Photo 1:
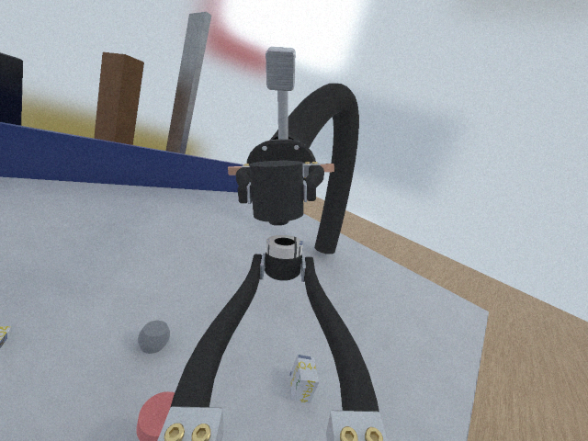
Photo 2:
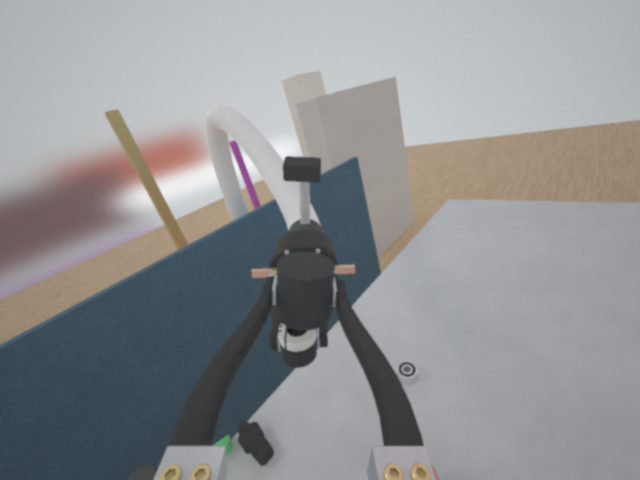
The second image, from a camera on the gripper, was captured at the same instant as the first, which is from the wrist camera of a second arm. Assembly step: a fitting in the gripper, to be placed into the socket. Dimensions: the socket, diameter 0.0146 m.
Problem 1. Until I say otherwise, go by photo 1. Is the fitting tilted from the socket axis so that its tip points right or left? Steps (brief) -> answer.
Tip at (279, 222)
30 mm back along its center line: (276, 179)
If it were straight, that would be at (281, 179)
The difference has a component of 4.6 px left
At about 1.51 px/mm, that's 4.6 / 1.51 = 3.0 mm
Its tail end leans asin(3.0 / 30) = 6° that way, so its tip points right
Final answer: right
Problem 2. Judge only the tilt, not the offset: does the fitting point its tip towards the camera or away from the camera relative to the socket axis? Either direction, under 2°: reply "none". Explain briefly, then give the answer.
If it were straight, the fitting would be seen about 72° from end-on
It's seen about 71° from end-on
Its tail end leans 72 - 71 = 1° towards the camera, so its tip points away from the camera
Final answer: none
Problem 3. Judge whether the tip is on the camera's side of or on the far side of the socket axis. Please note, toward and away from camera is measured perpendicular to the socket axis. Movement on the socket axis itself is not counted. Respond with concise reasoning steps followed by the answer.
Photo 1: tip at (279, 222), socket at (284, 241)
Photo 2: tip at (302, 319), socket at (297, 328)
Let g be the gap along the axis, d the offset away from photo 1's camera, and s the offset to the right in photo 1
s ≈ -4.7 mm
In photo 1 it looks 13.0 mm out along the axis: 0.93 g + 0.37 d + 0.01 s = 13.0
In photo 2 it looks 5.4 mm out along the axis: 0.73 g - 0.68 d + 0.07 s = 5.4
Solving: g = 12.2 mm, d = 4.6 mm
Final answer: far side
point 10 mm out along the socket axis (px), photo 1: (285, 227)
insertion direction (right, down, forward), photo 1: [-0.07, 0.96, 0.27]
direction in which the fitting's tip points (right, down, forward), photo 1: [0.03, 0.95, 0.30]
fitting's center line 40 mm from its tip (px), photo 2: (306, 265)
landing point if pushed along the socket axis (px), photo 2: (304, 333)
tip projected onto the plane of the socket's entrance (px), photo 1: (278, 238)
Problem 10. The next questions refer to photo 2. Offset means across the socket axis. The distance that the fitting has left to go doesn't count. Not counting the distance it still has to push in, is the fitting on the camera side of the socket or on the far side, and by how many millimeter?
On the camera side, 5.0 mm.
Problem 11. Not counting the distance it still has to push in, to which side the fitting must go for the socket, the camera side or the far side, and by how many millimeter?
To the far side, 5.0 mm.
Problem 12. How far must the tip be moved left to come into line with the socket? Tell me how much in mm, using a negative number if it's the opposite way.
4.3
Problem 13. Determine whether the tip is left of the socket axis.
no
